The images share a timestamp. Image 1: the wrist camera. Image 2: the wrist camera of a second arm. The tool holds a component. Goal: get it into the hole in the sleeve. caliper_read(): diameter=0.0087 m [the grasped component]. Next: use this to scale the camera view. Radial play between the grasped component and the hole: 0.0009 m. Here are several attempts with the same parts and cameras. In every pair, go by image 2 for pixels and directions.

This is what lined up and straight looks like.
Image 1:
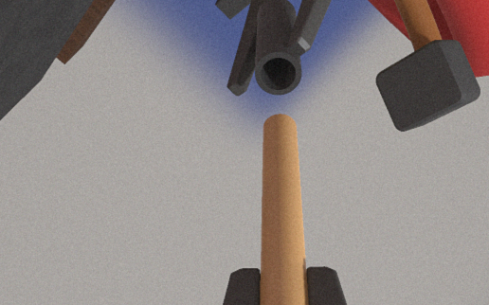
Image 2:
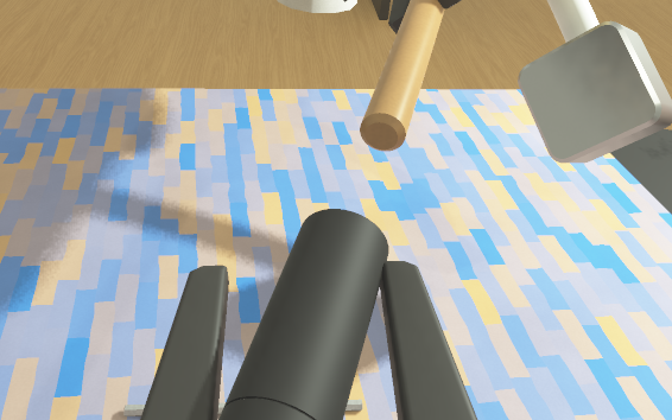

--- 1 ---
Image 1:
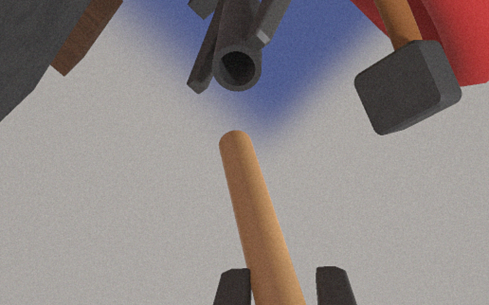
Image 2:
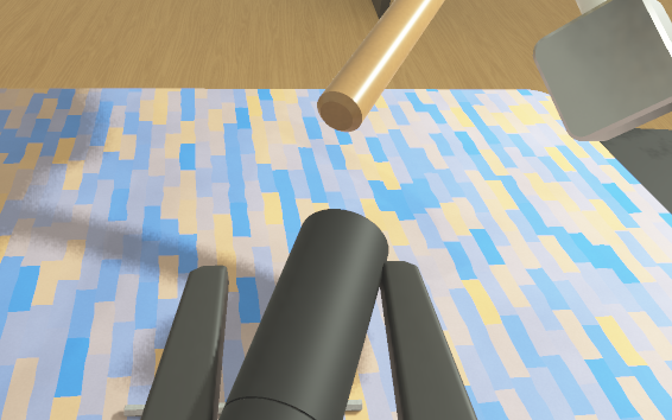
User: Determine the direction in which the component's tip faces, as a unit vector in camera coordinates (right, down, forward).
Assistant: [-0.45, 0.64, -0.62]

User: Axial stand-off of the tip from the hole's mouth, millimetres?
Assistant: 22.4 mm
